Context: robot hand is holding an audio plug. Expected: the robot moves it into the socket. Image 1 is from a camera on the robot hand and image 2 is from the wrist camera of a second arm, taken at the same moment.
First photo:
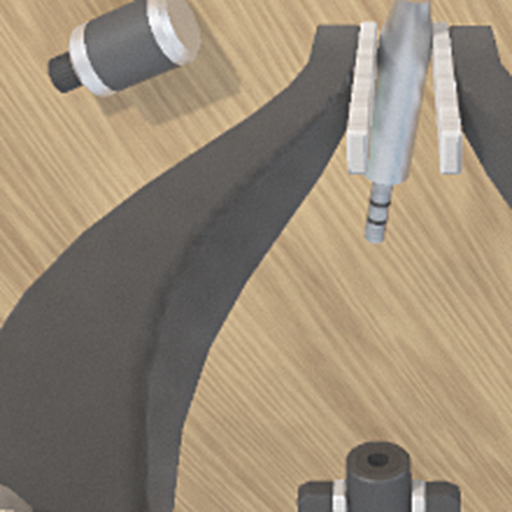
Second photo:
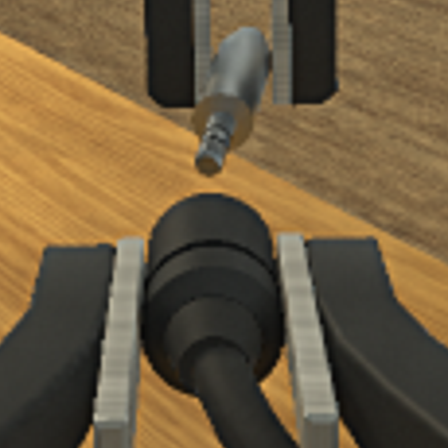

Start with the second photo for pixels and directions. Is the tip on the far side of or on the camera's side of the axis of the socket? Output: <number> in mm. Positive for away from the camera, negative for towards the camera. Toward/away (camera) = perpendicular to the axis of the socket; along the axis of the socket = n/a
3.8

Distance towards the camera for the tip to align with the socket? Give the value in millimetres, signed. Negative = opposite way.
3.8

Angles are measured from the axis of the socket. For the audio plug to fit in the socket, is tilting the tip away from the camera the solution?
No

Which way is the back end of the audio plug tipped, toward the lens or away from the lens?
Toward the lens
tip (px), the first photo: [373, 239]
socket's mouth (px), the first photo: [378, 460]
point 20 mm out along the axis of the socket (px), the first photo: [375, 375]
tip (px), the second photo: [208, 165]
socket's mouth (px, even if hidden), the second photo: [210, 251]
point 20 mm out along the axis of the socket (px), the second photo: [208, 193]
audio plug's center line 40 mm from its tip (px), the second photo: [245, 53]
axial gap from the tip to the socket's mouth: 45.4 mm
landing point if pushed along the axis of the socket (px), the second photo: [211, 289]
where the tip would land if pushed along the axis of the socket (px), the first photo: [378, 446]
